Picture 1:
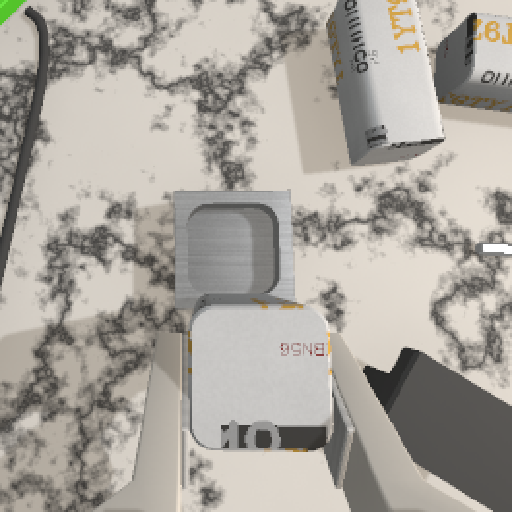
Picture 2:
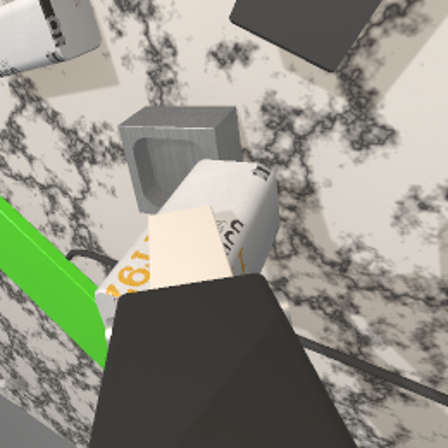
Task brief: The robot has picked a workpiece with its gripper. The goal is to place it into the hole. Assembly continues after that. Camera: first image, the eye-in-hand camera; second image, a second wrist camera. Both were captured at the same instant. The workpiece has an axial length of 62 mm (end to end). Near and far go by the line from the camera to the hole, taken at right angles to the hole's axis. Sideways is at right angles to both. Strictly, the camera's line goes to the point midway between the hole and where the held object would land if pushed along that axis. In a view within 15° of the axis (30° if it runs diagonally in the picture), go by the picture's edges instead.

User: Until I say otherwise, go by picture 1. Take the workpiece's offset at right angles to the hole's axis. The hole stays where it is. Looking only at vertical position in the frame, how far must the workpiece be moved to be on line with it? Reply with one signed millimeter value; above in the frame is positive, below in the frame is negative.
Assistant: +29.7 mm
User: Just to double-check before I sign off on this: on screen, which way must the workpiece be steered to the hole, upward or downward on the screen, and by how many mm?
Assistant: Upward, 29.7 mm
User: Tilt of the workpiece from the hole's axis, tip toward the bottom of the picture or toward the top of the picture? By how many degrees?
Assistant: Up, 1 deg
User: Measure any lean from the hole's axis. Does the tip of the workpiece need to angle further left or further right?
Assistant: Further left
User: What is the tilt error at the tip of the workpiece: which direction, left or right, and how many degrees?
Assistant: Right, 2°
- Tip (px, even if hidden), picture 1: (237, 336)
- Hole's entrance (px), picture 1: (233, 248)
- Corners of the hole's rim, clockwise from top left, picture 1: (187, 203), (278, 203), (281, 294), (188, 294)
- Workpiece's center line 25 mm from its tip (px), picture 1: (243, 348)
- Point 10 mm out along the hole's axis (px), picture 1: (236, 245)
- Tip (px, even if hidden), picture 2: (237, 195)
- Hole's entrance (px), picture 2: (171, 175)
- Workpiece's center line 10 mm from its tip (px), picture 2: (227, 212)
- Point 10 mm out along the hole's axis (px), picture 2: (159, 188)
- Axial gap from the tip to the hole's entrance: 7.5 mm
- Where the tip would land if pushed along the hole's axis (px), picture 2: (244, 184)
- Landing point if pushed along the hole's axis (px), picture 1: (234, 334)
